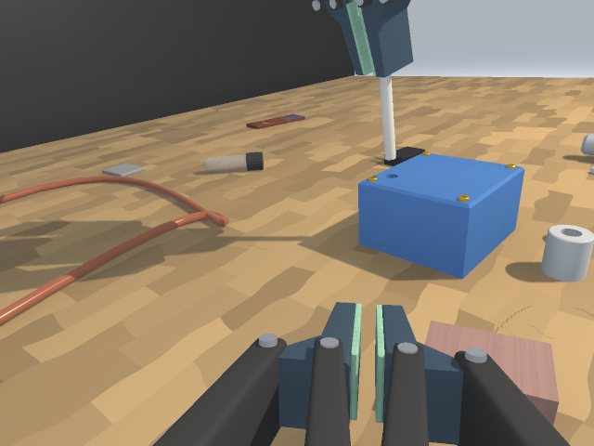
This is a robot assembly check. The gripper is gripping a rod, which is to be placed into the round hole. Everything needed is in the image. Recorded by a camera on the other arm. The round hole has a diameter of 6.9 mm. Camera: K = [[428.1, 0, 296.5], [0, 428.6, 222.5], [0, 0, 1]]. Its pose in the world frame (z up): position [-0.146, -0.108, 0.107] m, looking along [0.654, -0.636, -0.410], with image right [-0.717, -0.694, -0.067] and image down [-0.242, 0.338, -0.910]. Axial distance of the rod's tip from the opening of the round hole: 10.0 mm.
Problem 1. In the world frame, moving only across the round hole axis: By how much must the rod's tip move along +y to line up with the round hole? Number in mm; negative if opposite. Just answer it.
-1

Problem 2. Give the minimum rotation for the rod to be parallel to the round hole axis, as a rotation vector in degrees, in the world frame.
[4, -3, 0]

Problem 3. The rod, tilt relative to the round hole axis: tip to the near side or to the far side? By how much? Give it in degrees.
Far side, 1°

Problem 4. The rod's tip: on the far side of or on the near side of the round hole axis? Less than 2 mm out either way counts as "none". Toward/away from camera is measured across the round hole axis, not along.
none

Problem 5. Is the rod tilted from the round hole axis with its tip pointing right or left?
Right

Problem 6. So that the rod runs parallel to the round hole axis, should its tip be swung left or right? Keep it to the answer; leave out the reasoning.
Left

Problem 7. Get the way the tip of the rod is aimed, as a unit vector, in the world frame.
[-0.06, -0.06, -1.00]
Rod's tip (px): (390, 158)
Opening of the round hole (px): (391, 176)
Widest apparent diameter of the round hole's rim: 13 px
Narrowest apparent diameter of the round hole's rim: 4 px
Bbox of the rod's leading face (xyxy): [384, 156, 396, 160]
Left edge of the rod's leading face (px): (384, 158)
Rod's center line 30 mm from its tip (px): (386, 100)
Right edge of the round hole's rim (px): (398, 176)
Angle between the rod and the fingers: 13°
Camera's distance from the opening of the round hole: 23.8 cm
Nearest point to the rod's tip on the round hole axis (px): (391, 158)
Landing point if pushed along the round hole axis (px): (390, 176)
